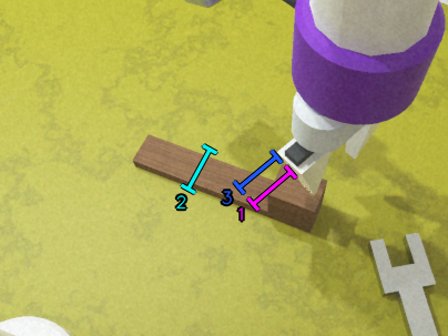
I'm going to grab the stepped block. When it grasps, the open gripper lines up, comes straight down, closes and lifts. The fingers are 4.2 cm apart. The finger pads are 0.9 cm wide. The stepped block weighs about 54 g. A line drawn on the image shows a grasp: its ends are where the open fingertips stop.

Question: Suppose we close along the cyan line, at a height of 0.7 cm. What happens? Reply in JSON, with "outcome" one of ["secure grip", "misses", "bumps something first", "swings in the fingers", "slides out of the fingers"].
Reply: {"outcome": "secure grip"}
